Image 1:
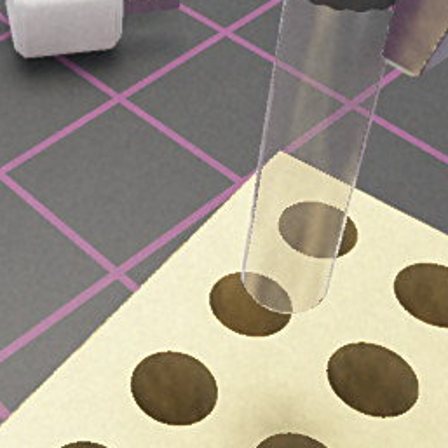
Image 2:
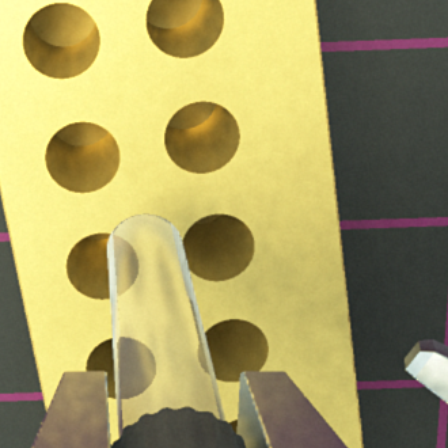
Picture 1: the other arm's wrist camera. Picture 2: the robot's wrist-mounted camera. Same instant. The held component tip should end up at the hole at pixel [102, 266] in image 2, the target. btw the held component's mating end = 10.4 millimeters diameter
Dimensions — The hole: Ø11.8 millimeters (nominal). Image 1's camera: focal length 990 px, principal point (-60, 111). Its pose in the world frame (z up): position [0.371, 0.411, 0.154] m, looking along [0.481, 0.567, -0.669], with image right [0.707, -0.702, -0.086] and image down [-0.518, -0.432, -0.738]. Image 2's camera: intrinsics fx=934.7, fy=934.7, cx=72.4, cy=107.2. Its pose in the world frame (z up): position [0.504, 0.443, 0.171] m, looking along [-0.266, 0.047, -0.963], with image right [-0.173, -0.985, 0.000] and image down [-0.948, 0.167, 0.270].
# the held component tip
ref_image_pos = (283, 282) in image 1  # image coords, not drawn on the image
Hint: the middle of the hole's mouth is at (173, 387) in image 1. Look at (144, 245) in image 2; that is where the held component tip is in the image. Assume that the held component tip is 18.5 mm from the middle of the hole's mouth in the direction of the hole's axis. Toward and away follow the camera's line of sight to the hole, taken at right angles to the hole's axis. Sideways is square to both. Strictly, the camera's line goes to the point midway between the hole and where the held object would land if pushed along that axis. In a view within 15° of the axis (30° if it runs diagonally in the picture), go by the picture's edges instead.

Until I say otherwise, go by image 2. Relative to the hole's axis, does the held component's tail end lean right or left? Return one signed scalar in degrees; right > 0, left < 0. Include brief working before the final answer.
Tip at (144, 245)
30 mm back along its center line: (162, 365)
If it were straight, that would be at (165, 361)
The difference has a component of 3.1 px left
At about 9.33 px/mm, that's 3.1 / 9.33 = 0.3 mm
Its tail end leans asin(0.3 / 30) = 1° that way, so its tip points right
Answer: -1
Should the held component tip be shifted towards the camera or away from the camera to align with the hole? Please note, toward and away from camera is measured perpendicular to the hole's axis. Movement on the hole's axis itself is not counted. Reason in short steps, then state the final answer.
Image 2: tip at (144, 245), hole at (102, 266)
Image 1: tip at (283, 282), hole at (173, 387)
Let g be the gap along the axis, d the offset away from image 2's camera, and s the offset to the right in image 2
s ≈ 6.6 mm
In image 2 it looks -2.4 mm out along the axis: 0.43 g + 0.9 d - 0.05 s = -2.4
In image 1 it looks 15.1 mm out along the axis: 0.54 g - 0.71 d - 0.45 s = 15.1
Solving: g = 18.7 mm, d = -11.2 mm
Answer: Away
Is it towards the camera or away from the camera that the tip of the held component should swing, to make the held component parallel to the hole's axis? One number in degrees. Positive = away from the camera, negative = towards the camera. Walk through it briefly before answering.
Tip at (144, 245)
30 mm back along its center line: (162, 365)
If it were straight, that would be at (165, 361)
The difference has a component of 3.6 px away from the camera
At about 8.27 px/mm, that's 3.6 / 8.27 = 0.4 mm
Its tail end leans asin(0.4 / 30) = 1° that way, so its tip points towards the camera
Answer: 1
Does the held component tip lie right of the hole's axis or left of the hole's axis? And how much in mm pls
Right, 6.6 mm
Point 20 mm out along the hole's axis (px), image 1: (185, 297)
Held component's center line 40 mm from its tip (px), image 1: (335, 29)
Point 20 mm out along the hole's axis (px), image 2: (106, 328)
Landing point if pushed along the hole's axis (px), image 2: (135, 197)
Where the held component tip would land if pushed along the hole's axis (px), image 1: (263, 366)
